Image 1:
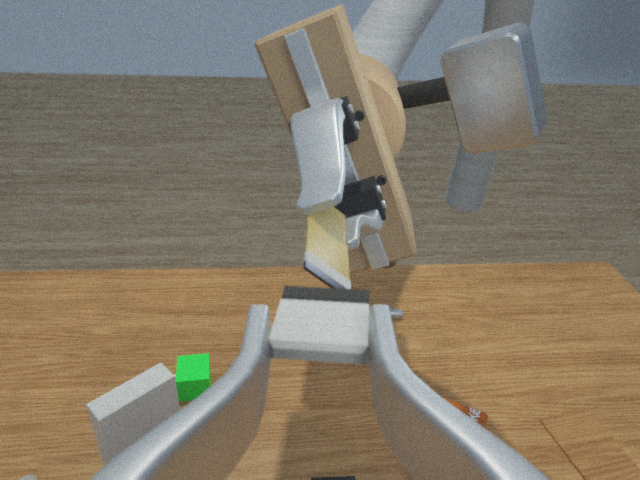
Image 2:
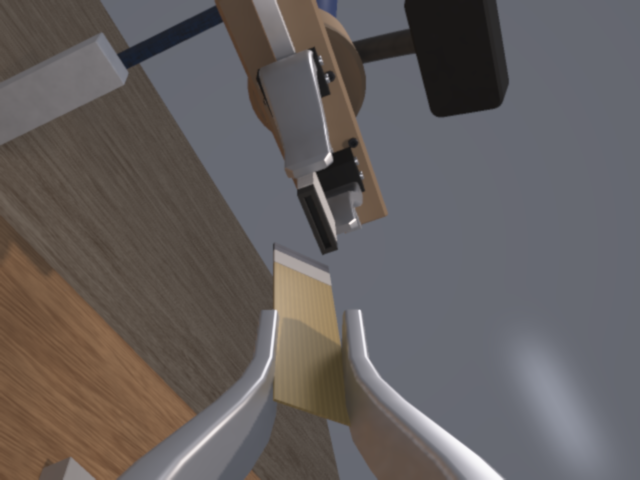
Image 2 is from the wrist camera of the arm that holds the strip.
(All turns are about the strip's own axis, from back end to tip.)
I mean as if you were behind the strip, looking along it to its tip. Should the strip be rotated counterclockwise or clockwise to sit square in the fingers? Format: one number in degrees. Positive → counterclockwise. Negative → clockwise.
+30
